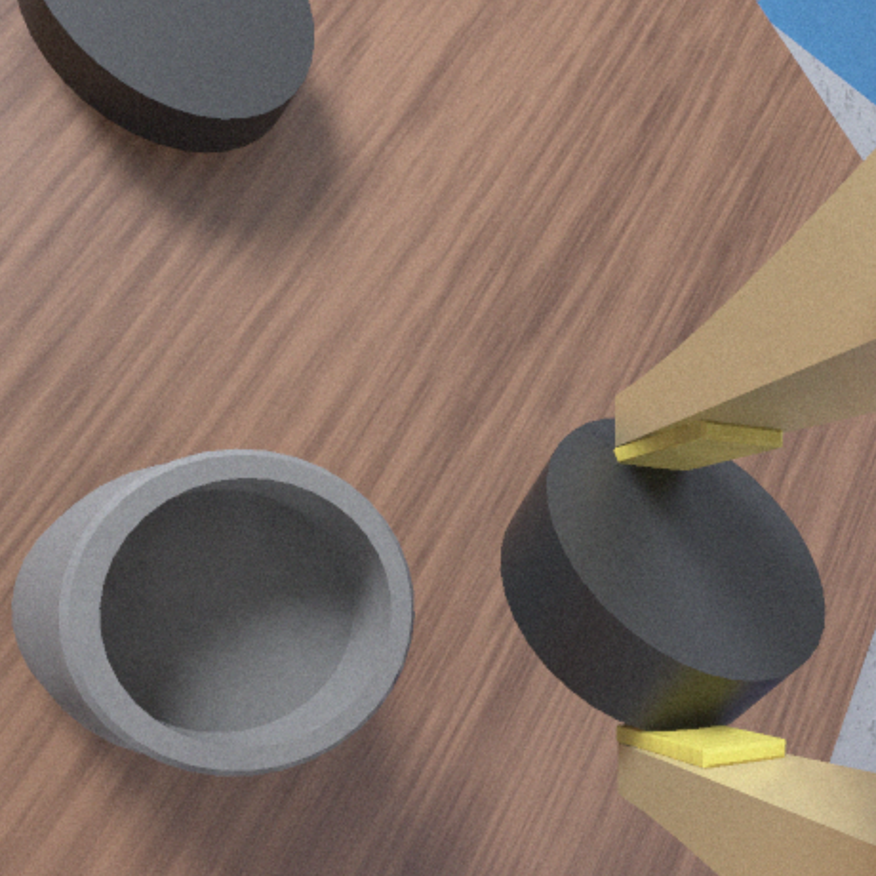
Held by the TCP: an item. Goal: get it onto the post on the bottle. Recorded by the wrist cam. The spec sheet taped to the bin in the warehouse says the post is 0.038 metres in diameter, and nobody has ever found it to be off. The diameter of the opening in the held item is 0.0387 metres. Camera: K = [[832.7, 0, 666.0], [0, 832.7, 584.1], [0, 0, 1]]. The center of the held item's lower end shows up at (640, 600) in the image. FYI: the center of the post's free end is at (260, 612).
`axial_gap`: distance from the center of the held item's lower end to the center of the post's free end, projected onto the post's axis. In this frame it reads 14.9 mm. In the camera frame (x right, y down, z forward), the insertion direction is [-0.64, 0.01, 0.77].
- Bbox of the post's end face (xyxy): [69, 455, 410, 770]
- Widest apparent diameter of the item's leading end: 303 px
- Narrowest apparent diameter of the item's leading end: 202 px
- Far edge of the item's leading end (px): (749, 600)
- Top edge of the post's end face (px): (264, 456)
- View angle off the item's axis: 48°
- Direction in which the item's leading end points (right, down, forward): [-0.52, 0.57, 0.64]
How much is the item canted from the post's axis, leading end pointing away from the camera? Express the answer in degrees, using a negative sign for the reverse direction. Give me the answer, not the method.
2
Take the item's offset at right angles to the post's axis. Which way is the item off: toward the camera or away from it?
Away from the camera, 44.5 mm.
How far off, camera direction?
44.5 mm too far from the camera.
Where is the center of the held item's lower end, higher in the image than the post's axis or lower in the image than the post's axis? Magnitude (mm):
2.1 mm higher
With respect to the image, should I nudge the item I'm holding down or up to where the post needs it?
down
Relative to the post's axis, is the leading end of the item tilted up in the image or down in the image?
Down
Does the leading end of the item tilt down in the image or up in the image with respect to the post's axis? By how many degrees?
34° down
